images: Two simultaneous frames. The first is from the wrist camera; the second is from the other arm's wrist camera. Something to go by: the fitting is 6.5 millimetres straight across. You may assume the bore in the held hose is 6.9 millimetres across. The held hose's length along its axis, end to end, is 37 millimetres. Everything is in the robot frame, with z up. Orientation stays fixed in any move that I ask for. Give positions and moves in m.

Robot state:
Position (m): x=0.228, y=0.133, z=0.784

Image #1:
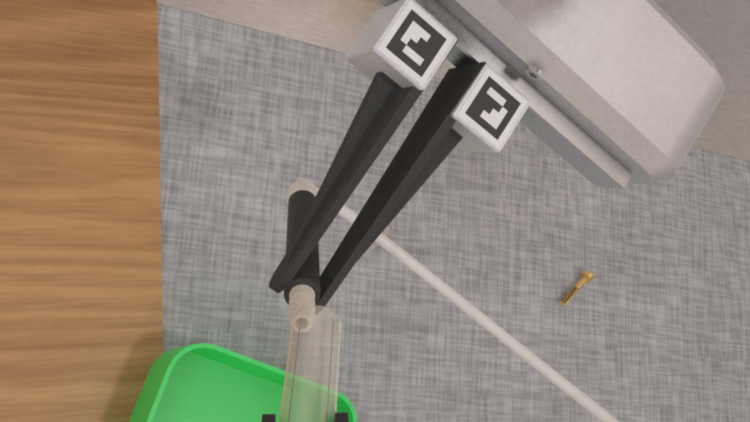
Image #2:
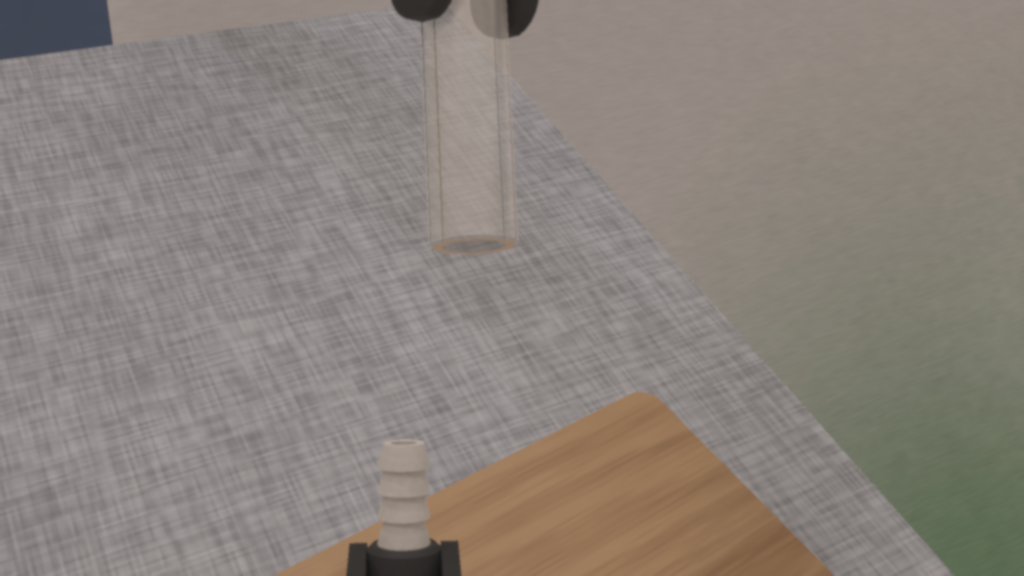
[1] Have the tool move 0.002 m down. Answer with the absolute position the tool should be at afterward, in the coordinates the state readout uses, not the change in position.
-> x=0.228, y=0.133, z=0.782
